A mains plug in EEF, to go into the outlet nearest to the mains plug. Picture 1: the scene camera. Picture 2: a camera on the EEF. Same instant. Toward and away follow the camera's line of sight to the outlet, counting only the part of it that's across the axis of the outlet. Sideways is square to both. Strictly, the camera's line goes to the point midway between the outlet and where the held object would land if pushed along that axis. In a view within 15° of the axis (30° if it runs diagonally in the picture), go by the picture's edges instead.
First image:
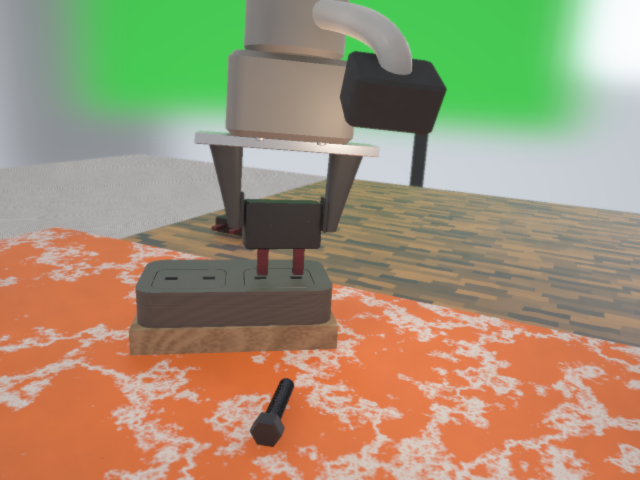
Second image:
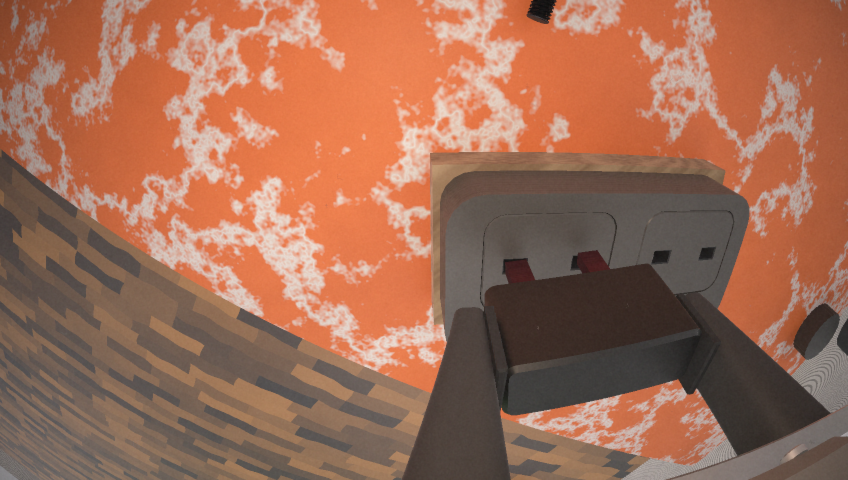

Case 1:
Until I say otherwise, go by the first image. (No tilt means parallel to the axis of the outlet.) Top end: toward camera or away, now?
away

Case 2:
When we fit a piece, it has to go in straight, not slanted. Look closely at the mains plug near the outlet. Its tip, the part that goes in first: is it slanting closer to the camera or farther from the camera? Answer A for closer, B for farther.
A

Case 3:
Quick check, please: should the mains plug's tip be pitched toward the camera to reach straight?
No

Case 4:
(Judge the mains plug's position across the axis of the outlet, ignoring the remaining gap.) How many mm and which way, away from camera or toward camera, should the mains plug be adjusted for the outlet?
3.0 mm away from the camera.

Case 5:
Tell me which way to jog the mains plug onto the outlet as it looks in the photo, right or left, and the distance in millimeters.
Left, 1.1 millimeters

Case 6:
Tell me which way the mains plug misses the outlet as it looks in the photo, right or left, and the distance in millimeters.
Right, 1.1 millimeters
